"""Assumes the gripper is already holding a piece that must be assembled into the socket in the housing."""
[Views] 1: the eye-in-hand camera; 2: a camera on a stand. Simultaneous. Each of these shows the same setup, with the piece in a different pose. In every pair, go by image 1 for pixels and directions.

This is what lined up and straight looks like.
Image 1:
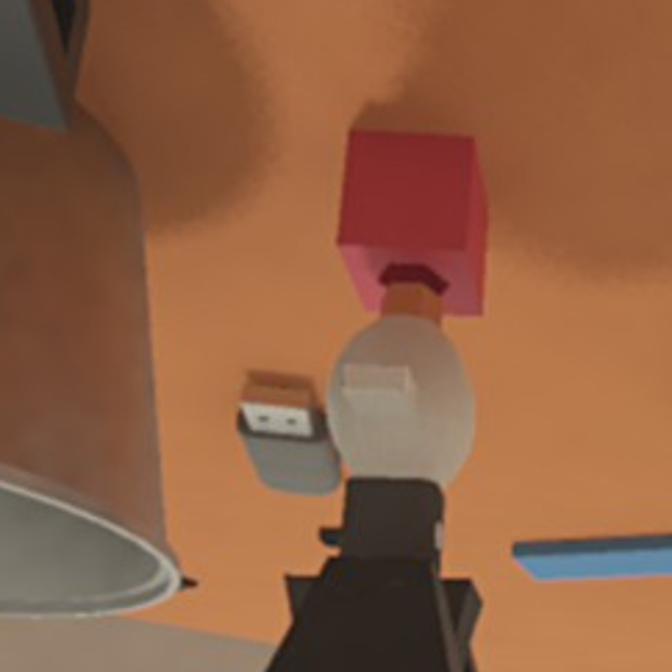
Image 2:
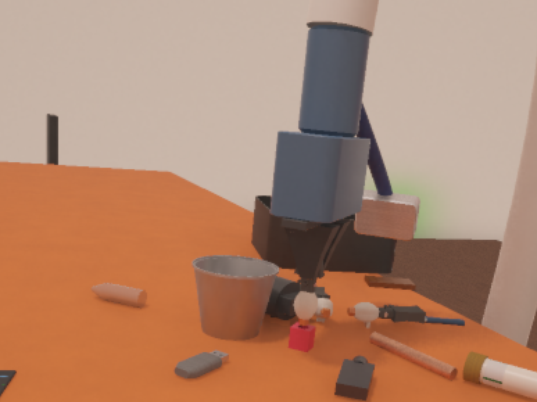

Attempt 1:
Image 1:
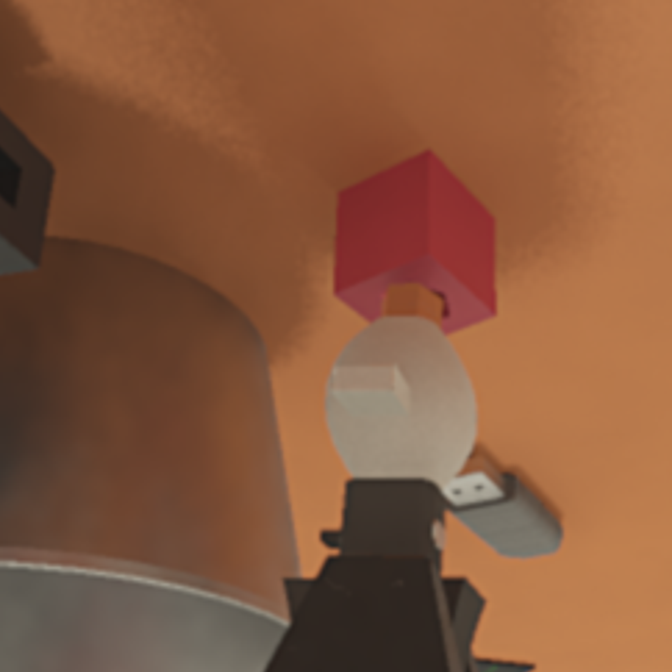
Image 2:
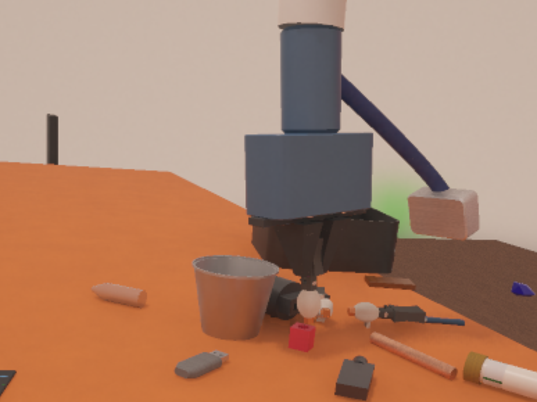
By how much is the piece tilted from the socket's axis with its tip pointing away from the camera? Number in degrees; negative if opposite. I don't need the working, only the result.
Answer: -5.4

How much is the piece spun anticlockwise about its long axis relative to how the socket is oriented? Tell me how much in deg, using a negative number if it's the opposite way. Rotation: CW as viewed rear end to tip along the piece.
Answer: -22.7

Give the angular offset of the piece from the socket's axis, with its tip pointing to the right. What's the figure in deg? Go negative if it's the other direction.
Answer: 3.2

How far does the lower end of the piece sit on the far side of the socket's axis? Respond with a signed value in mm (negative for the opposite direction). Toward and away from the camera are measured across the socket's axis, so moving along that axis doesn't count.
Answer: -5
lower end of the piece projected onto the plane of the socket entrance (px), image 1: [413, 280]
